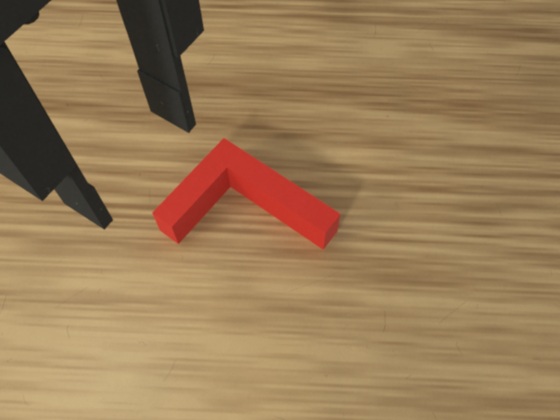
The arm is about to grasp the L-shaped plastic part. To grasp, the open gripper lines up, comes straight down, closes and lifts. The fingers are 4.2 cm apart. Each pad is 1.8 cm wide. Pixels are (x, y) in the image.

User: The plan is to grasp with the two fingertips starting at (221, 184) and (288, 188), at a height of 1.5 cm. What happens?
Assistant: A finger hits the L-shaped plastic part on the way in.
